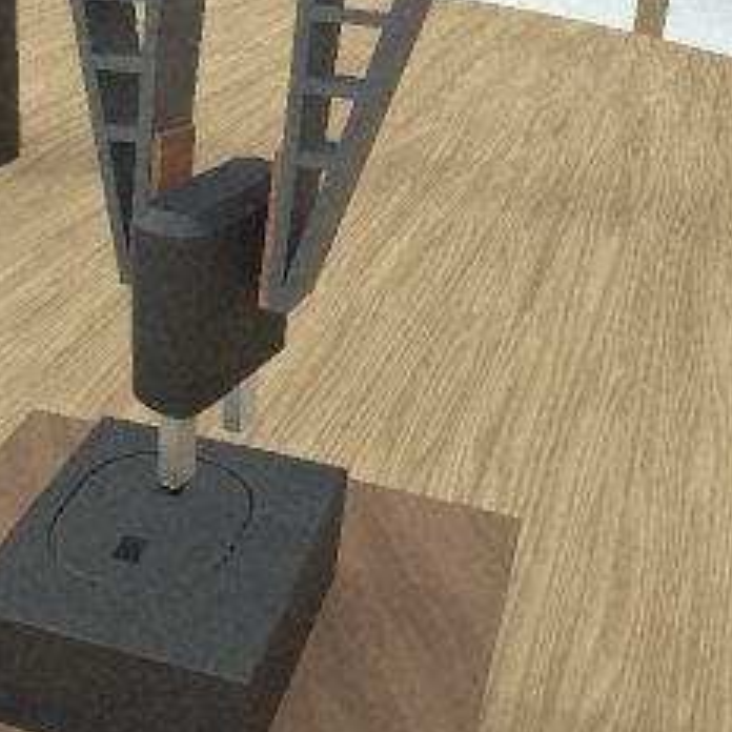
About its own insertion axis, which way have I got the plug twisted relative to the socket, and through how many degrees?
Clockwise, through 13 degrees.
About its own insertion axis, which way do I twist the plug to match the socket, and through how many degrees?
Counterclockwise, through 13 degrees.
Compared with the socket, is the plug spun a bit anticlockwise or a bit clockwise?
clockwise
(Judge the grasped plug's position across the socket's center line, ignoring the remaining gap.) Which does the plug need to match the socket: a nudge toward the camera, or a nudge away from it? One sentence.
It needs a nudge toward the camera.
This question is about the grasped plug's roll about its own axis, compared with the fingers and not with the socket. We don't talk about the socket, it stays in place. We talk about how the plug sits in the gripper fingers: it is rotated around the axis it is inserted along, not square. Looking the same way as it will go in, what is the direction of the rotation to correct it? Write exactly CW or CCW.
CCW
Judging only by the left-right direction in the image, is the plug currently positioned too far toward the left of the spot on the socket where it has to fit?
No
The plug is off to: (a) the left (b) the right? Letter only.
b
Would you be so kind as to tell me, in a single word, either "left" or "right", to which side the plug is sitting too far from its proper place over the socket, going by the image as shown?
right
